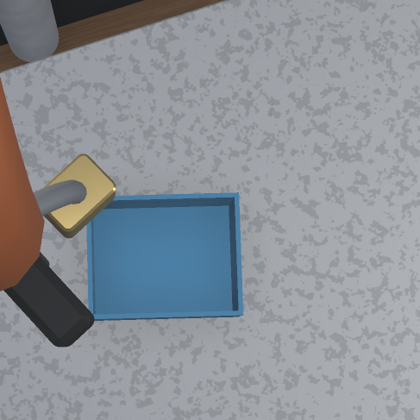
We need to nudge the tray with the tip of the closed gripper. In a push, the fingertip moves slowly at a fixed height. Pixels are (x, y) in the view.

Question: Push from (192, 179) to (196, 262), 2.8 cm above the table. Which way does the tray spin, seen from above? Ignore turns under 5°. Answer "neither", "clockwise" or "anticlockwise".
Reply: clockwise
